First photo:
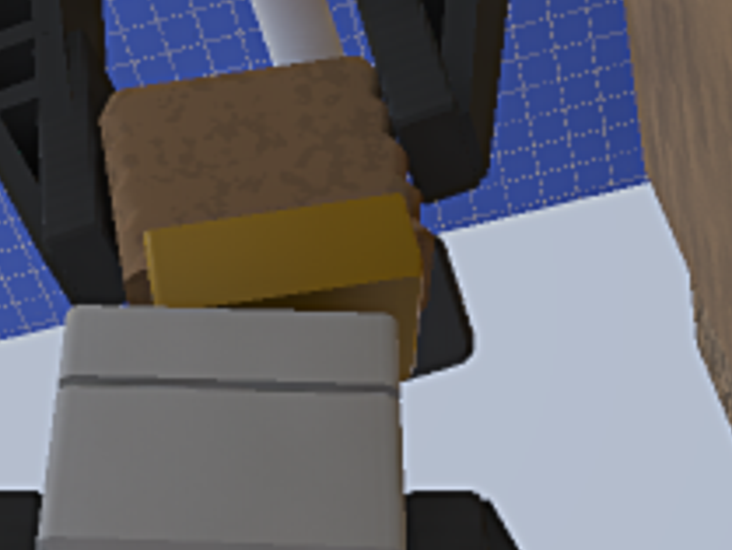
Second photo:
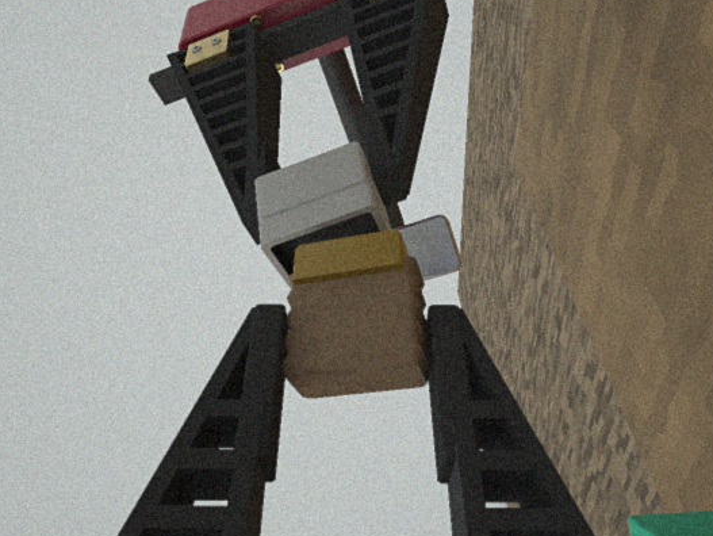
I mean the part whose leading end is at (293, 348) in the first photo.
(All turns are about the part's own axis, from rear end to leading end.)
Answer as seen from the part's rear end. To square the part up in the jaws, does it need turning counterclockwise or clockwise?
Clockwise
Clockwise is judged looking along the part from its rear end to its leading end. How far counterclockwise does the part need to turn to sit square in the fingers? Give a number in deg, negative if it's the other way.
-15.5
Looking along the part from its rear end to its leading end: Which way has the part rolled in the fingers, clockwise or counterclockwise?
Counterclockwise
